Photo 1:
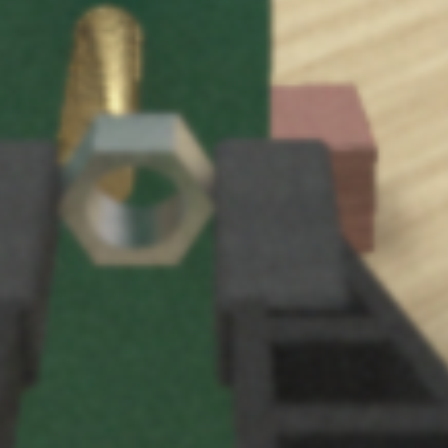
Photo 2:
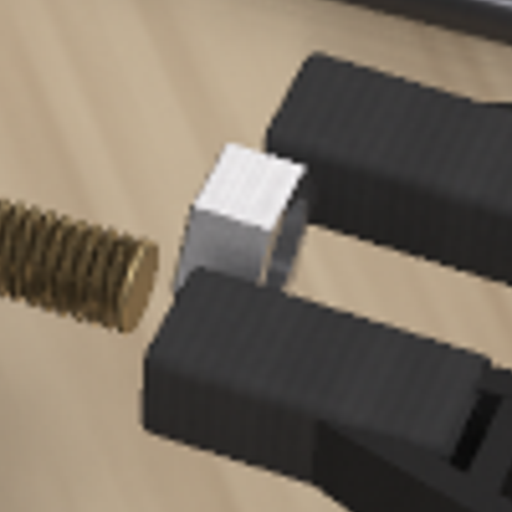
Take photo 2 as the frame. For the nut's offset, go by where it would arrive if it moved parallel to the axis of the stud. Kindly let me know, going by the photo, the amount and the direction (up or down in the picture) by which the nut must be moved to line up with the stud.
Down, 4.3 mm
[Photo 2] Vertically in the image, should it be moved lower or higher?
Lower
